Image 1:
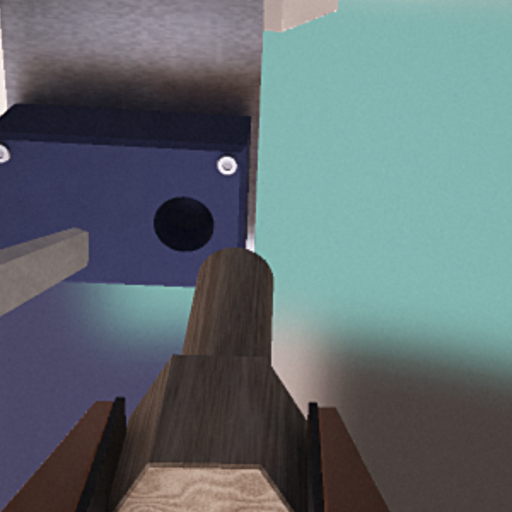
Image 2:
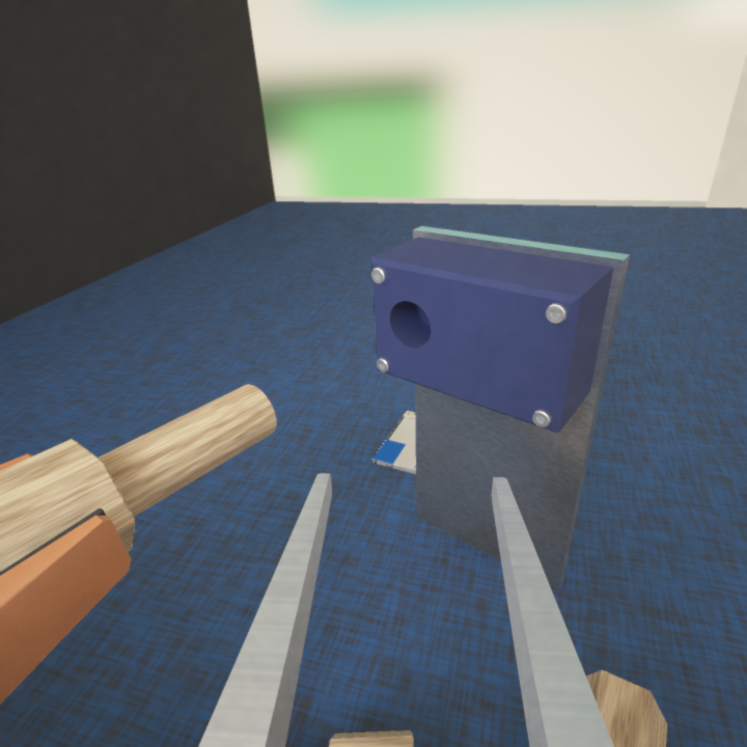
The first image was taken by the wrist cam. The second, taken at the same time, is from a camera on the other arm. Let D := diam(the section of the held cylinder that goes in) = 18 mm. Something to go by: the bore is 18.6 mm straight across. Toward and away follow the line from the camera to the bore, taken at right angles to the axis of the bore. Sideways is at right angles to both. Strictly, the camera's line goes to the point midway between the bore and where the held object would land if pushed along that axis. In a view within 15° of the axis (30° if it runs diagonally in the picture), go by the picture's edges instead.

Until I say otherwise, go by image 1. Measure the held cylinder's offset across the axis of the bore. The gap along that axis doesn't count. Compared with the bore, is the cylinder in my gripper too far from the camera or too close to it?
It's too close to the camera.

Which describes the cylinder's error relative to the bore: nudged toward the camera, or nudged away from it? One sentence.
It's nudged toward the camera.

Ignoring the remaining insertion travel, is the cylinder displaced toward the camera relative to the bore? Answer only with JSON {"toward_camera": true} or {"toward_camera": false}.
{"toward_camera": true}

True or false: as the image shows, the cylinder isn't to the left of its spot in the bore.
True

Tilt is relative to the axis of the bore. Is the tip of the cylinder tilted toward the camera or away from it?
toward

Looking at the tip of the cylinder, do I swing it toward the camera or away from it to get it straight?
Away
